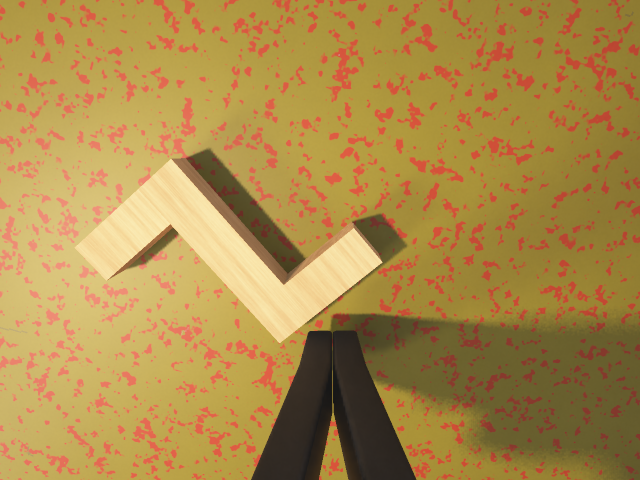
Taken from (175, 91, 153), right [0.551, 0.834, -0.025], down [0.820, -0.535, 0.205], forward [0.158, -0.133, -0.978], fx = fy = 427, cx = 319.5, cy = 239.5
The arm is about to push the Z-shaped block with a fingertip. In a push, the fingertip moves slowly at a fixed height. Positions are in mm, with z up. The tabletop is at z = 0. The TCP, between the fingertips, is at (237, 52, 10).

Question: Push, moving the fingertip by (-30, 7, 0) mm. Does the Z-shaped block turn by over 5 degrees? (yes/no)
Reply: yes
